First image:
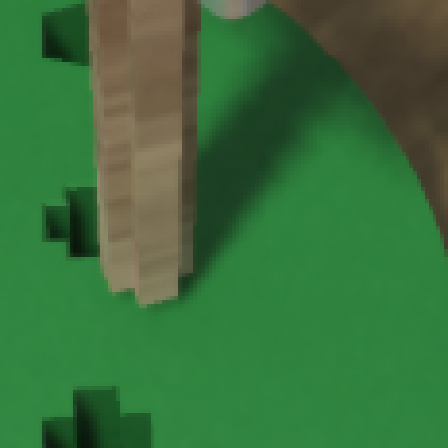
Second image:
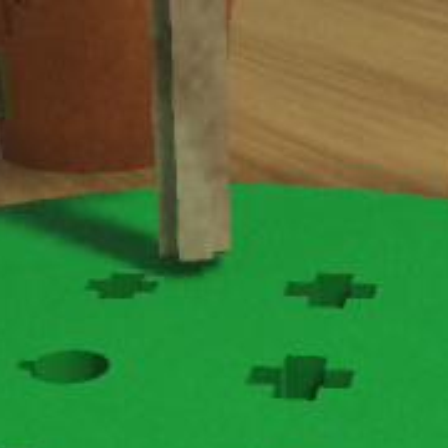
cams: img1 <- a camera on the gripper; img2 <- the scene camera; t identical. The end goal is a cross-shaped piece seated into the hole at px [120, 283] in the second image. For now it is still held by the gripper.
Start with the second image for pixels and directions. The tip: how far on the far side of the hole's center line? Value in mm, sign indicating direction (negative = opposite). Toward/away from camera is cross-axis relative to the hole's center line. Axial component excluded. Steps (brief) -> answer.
The second image: tip at (194, 251), hole at (120, 283)
The first image: tip at (146, 269), hole at (88, 219)
Let g be the gap along the axis, d the offset away from the second image's camera, and s the offset to the right in the second image
s ≈ 8.9 mm
In the second image it looks 3.2 mm out along the axis: 0.93 g + 0.36 d - 0.01 s = 3.2
In the first image it looks 5.4 mm across the axis (right is positive): 0.98 d + 0.21 s = 5.4
Solving: g = 2.1 mm, d = 3.6 mm
=> 3.6
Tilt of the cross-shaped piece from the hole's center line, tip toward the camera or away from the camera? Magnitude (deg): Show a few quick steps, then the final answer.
If it were straight, the cross-shaped piece would be seen about 70° from end-on
It's seen about 70° from end-on
Its upper end leans 70 - 70 = 0°
=> 0 degrees
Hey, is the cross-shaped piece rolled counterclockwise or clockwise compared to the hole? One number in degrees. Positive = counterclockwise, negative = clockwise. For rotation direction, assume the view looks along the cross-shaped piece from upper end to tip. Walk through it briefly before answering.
Across its tip, its midline runs from (163, 252) to (225, 249)
Matched to the hole, that would run from (164, 250) to (224, 251)
So it's rolled about 14° counterclockwise
=> 14
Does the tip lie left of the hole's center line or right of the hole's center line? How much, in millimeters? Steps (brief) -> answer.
Tip at (194, 251), hole at (120, 283)
Gap along the axis ≈ 2.1 mm
Pushed straight in, it lands at (195, 268)
Its miss has a component of 75.0 px right
Scale that way ≈ 8.44 px/mm
Offset = 75.0 / 8.44 = 8.9 mm
=> Right, 8.9 mm
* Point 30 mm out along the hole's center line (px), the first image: (76, 24)
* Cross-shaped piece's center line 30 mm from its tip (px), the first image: (144, 76)
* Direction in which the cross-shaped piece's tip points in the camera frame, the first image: [-0.01, 0.57, 0.82]
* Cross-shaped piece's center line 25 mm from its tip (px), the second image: (187, 35)
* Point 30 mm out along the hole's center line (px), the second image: (105, 22)
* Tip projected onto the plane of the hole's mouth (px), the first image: (146, 281)
